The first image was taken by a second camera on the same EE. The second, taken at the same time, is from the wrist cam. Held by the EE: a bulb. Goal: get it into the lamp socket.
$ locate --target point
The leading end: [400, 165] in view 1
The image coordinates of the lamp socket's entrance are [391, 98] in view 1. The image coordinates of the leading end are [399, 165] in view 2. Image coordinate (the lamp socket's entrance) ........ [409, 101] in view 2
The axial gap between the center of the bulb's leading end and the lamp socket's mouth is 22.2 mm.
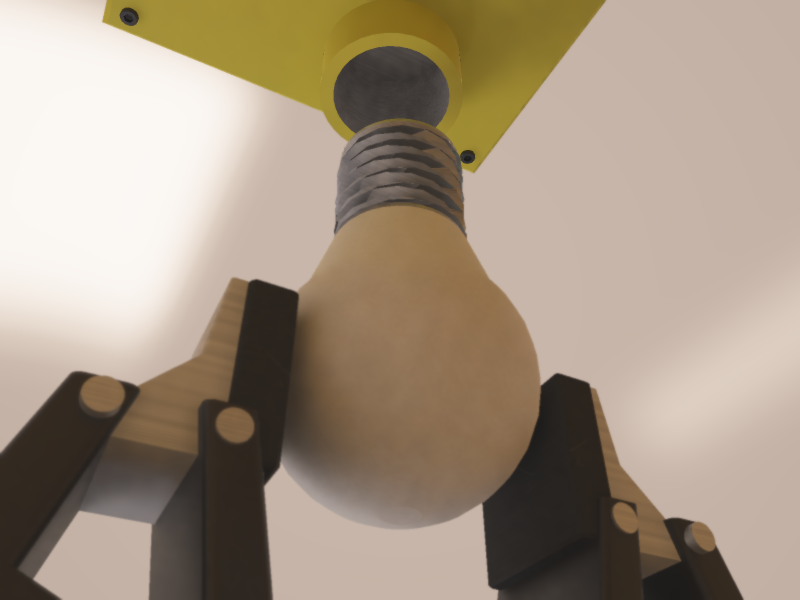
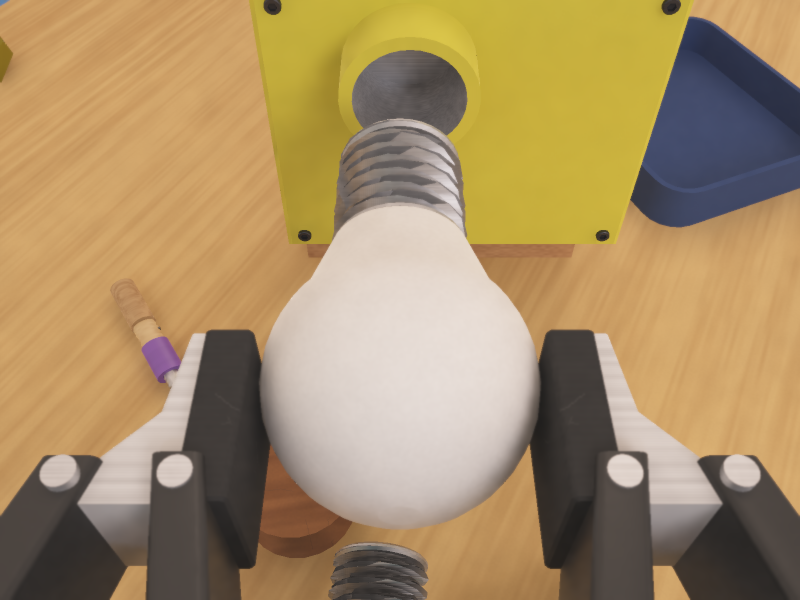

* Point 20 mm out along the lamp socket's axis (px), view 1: [390, 155]
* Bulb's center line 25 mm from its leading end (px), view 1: [400, 252]
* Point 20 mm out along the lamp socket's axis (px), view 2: [410, 158]
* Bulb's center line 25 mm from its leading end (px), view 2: [399, 252]
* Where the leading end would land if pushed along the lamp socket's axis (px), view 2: [399, 101]
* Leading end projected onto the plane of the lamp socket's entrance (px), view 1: [400, 101]
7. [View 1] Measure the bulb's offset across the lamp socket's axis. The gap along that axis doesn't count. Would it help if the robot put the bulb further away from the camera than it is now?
No
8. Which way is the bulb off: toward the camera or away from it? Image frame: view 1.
Away from the camera, 0.9 mm.
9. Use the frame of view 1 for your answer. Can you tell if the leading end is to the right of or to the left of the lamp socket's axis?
Right
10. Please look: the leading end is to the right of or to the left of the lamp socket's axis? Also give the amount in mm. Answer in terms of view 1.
Right, 2.0 mm
